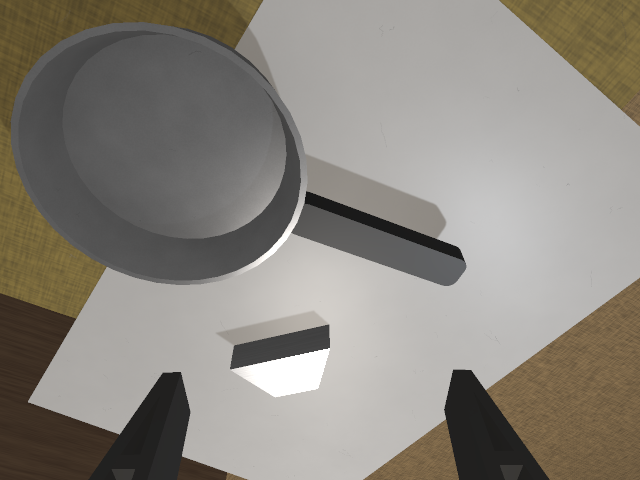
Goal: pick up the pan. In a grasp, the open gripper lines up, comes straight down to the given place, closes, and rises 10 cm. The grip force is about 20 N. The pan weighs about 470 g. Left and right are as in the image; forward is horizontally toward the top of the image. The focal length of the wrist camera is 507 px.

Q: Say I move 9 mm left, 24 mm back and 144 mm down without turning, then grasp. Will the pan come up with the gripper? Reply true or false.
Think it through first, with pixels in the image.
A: Open fingertips: (231, 200) and (366, 199)
Their height above the table: 39 mm
Way in: clear.
Between the pads: nothing. They close 4 mm short of it.
Answer: false

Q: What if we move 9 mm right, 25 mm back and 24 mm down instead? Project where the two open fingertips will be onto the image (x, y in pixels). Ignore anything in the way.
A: (237, 382) and (448, 380)

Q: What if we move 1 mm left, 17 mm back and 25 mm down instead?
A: (205, 364) and (421, 362)

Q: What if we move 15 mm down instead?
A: (196, 352) and (437, 350)

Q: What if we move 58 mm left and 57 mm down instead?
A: (60, 264) and (257, 263)

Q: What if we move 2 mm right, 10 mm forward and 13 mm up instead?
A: (178, 409) and (475, 406)

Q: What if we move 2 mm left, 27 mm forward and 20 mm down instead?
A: (180, 270) and (441, 268)

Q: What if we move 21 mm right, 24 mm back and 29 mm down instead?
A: (272, 368) and (479, 366)

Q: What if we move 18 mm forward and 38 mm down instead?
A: (202, 256) and (430, 255)
